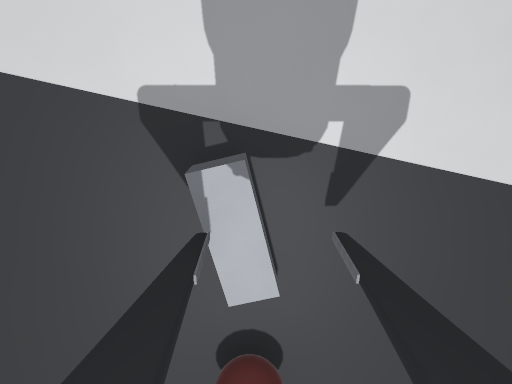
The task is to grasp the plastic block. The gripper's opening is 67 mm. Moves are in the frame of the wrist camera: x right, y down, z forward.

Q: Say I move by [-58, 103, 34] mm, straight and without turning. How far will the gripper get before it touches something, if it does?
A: About 108 mm

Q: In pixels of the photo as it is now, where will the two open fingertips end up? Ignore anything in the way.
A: [131, 381] and [232, 380]

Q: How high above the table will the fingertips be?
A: 24 mm
